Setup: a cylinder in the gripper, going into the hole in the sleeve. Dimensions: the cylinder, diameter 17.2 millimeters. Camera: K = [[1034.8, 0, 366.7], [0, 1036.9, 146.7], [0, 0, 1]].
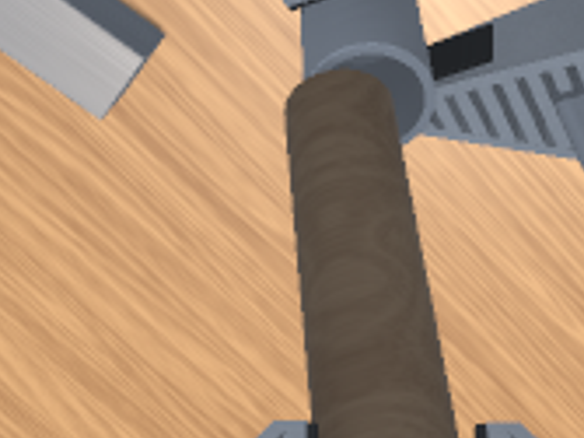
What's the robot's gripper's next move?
Tilt the cylinder's tail end 3 deg left and 10 deg toward the camera, pivoting on its tip. Move the cylinder 4.9 mm right. Then slide it straight in.
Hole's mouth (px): (369, 102)
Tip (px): (338, 110)
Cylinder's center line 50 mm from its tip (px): (378, 391)
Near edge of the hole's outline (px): (366, 54)
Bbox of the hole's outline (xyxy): [314, 54, 425, 147]
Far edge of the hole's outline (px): (373, 147)
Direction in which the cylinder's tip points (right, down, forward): [-0.12, -0.71, 0.69]
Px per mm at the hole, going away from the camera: 5.3
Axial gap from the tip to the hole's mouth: 1.7 mm
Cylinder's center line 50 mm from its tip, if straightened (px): (355, 349)
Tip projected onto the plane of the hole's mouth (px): (338, 104)
